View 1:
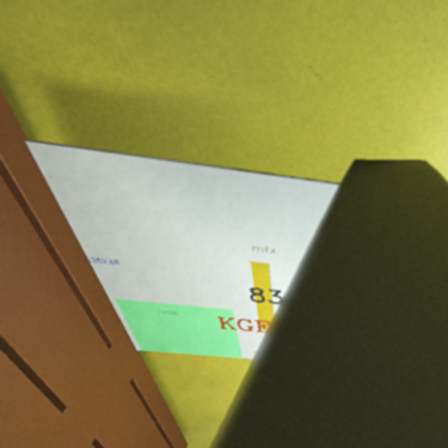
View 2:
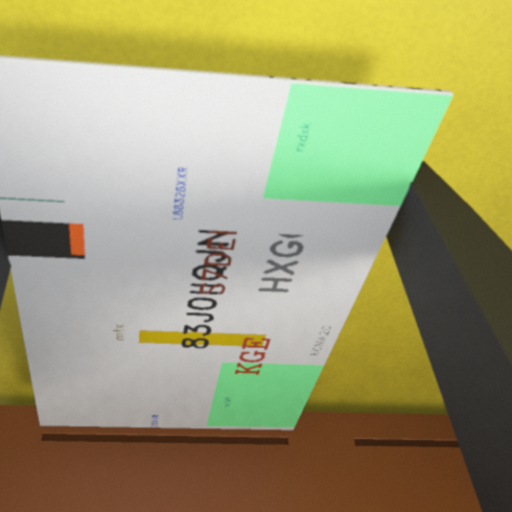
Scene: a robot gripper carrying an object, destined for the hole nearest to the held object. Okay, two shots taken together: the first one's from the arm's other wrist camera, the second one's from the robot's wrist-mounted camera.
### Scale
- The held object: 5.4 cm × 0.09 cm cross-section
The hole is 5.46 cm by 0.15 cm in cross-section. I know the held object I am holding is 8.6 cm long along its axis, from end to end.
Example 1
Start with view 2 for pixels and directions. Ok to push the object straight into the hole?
Yes. It's lined up and straight, so slide it straight in.
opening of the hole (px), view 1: [62, 266]
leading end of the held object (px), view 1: [95, 270]
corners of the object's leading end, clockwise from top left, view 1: [28, 149], [33, 147], [136, 343], [134, 346]
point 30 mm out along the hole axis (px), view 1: [213, 281]
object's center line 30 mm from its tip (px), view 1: [243, 285]
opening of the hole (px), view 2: [167, 438]
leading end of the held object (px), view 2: [169, 426]
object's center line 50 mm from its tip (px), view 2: [191, 278]
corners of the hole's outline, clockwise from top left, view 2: [46, 433], [284, 437], [285, 444], [45, 440]
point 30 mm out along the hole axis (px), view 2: [178, 366]
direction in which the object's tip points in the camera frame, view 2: [-0.11, 0.74, 0.66]
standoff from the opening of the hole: 6.4 mm
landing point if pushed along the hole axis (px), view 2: [167, 439]
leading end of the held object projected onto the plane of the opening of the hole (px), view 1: [61, 266]
